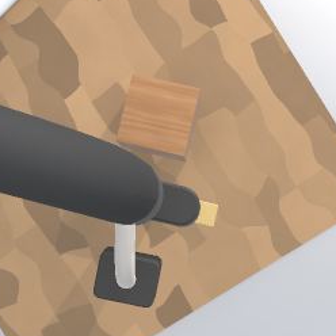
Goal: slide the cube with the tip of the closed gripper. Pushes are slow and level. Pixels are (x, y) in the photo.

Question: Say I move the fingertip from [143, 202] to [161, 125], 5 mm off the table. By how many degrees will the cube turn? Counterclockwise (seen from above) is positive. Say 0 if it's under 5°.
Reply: 0
